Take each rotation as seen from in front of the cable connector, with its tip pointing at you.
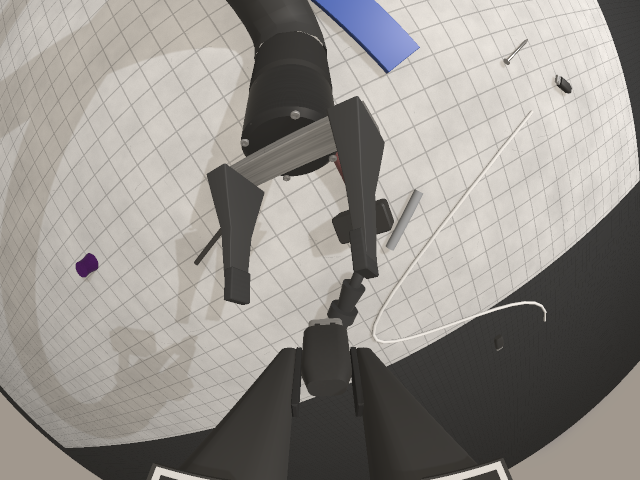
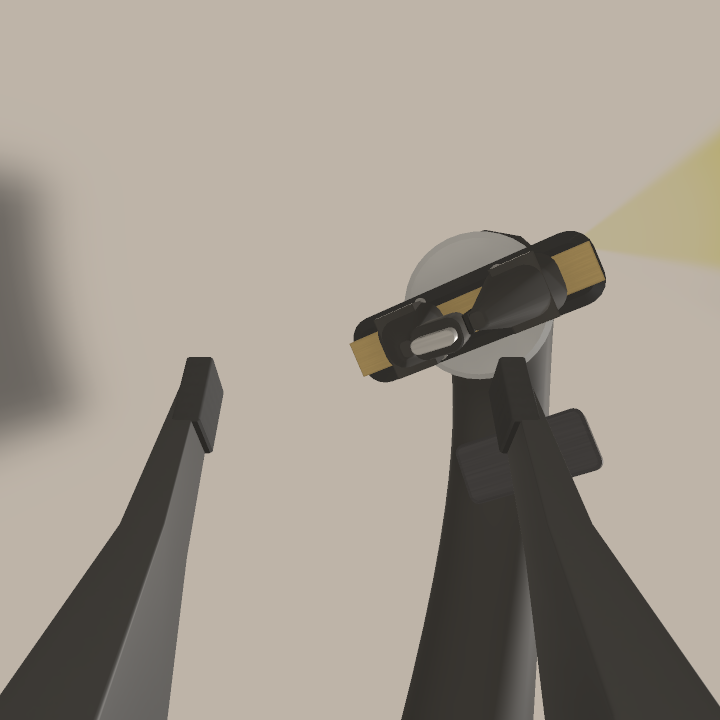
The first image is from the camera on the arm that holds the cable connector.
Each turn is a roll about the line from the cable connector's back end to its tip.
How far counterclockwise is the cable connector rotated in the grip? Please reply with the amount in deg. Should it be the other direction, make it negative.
-5

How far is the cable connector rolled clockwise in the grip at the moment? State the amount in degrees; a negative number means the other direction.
5

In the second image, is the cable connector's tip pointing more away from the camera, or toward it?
Toward
